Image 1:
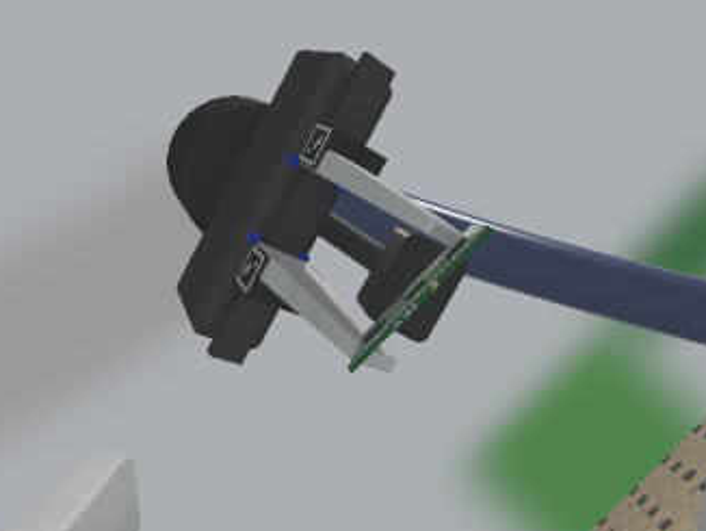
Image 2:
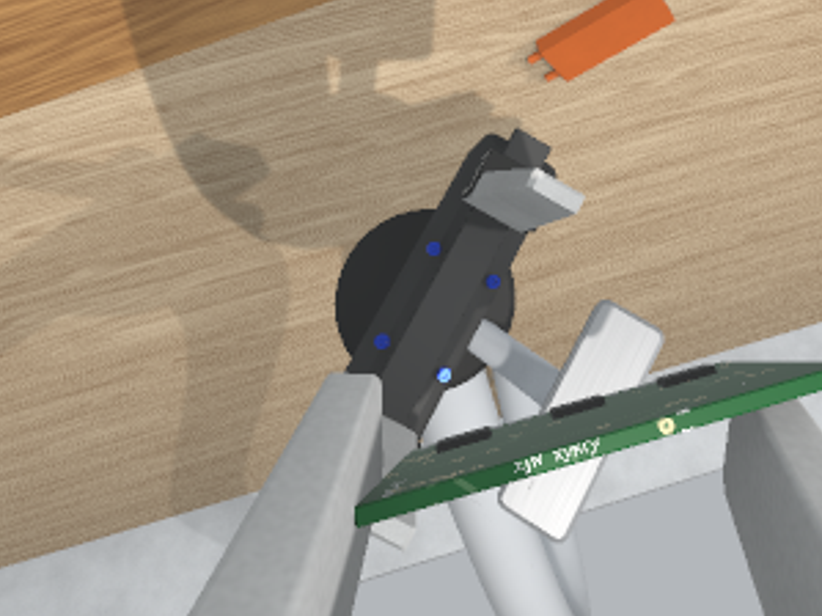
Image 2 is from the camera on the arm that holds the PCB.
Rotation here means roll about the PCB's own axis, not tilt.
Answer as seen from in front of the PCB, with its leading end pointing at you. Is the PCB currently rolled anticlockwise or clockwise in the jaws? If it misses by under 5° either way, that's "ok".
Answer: clockwise
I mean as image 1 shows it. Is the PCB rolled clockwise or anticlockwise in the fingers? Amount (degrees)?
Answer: clockwise, 16°
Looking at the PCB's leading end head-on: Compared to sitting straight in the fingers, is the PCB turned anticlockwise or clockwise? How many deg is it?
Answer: clockwise, 16°
